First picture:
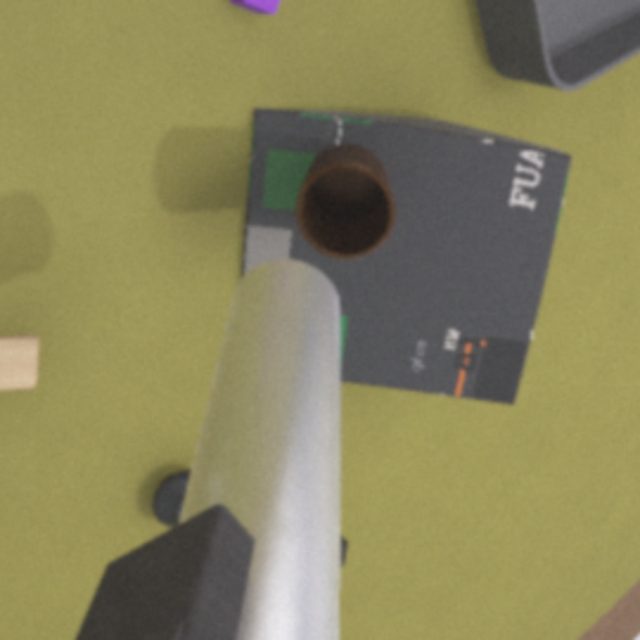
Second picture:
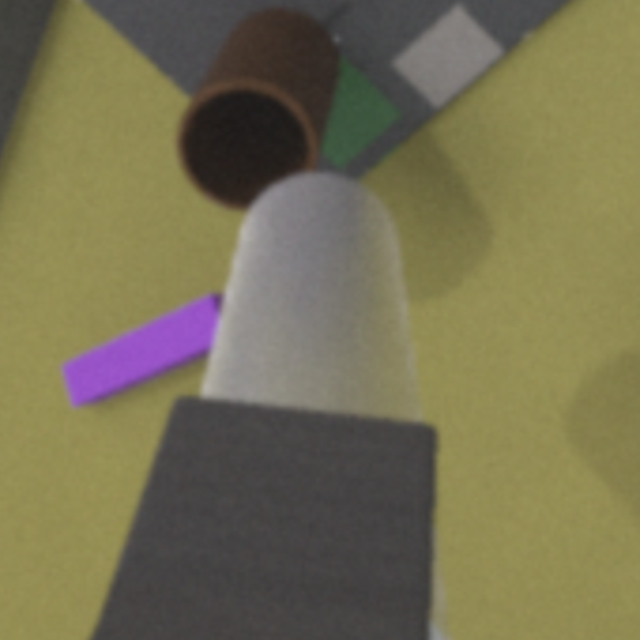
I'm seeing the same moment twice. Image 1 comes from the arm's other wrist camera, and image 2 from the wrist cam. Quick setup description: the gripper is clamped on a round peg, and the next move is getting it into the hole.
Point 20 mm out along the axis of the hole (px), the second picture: (225, 200)
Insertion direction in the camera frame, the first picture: [0.09, -0.52, 0.85]
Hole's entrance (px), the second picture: (245, 149)
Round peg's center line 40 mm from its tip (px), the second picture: (311, 377)
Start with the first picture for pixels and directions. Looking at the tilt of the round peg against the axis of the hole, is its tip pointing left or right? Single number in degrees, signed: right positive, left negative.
-2
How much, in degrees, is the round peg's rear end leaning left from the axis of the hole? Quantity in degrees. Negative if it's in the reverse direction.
-2
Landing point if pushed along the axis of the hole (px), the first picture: (298, 257)
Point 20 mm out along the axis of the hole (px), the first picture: (344, 230)
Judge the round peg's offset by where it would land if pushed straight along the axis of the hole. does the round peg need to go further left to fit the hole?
no
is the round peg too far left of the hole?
yes
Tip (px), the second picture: (318, 248)
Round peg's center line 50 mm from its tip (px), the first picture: (266, 474)
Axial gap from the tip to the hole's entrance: 38.0 mm
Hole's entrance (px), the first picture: (345, 212)
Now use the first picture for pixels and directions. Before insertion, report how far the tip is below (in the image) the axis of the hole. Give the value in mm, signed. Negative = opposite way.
12.3
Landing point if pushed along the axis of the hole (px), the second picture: (342, 141)
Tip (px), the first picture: (285, 307)
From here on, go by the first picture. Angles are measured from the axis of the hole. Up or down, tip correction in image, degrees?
Down 10°
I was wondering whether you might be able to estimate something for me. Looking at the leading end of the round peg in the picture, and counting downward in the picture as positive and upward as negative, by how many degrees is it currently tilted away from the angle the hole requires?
-10°
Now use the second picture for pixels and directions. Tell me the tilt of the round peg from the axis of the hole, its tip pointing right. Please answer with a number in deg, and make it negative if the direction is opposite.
-2
